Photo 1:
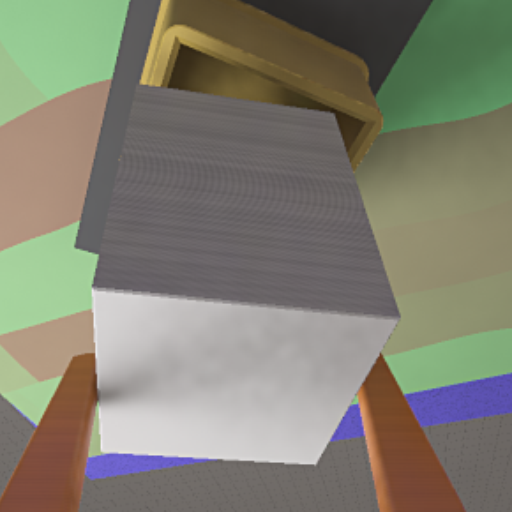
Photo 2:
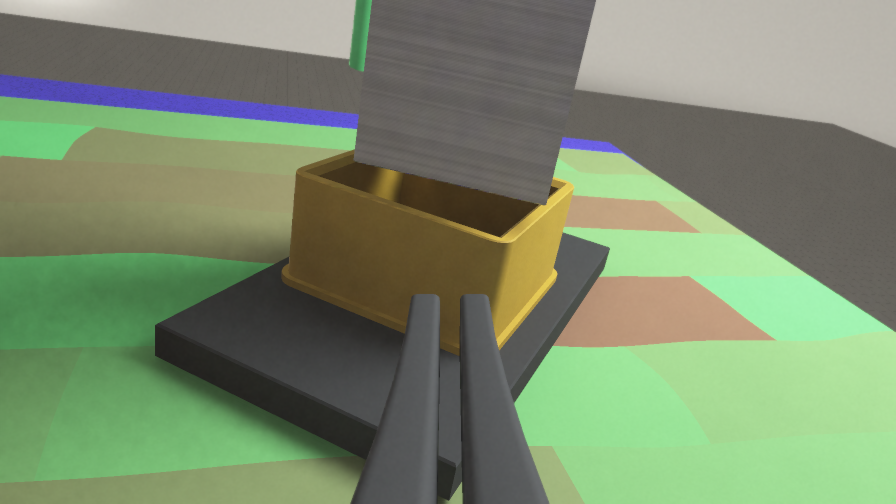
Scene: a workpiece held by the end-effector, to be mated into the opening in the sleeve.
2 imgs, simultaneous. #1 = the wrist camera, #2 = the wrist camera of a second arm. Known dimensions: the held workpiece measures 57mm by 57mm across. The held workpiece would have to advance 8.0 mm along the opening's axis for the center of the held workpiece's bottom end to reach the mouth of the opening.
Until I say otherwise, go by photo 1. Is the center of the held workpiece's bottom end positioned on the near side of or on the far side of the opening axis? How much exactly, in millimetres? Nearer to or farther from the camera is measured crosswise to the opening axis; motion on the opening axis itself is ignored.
1.2 mm to the near side

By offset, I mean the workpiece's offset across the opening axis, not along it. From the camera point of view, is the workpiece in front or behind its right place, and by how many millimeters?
In front, 1.2 mm

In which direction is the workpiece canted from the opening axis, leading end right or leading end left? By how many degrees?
0 degrees

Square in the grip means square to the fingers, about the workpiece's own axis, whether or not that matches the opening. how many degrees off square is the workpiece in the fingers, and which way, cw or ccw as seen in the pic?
9° cw

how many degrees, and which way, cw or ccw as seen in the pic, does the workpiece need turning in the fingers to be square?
9° ccw

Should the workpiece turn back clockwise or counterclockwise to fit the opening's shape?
clockwise

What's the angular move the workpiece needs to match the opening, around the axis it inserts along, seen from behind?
13 degrees clockwise

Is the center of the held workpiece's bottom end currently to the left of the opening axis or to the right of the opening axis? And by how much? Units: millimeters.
5.4 mm left
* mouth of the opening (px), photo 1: (239, 175)
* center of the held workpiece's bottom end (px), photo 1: (223, 186)
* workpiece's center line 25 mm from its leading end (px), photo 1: (224, 232)
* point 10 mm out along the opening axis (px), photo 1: (240, 191)
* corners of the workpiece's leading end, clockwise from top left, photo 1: (136, 82), (333, 112), (287, 262), (133, 245)
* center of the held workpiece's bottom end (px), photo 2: (466, 158)
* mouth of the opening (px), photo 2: (445, 177)
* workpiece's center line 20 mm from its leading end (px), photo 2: (477, 97)
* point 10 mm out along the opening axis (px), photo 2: (450, 148)
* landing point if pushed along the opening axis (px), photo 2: (461, 181)
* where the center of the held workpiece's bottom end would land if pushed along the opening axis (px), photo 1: (222, 172)

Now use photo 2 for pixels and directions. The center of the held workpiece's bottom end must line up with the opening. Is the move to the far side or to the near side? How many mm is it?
1.0 mm to the far side
